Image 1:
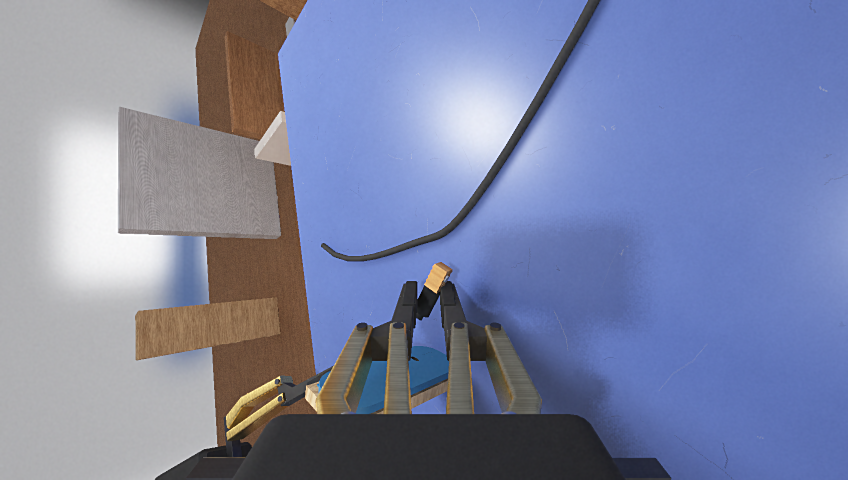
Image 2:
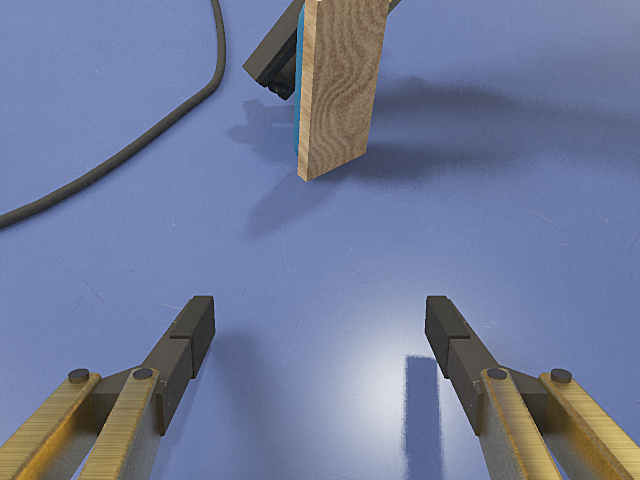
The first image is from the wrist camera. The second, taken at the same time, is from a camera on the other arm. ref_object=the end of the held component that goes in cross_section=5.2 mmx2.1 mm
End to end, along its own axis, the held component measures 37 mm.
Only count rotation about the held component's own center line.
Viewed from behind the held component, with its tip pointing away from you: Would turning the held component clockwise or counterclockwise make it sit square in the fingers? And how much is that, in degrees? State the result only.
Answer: Counterclockwise, 32°
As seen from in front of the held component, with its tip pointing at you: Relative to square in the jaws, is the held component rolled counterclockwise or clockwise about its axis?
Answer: Counterclockwise
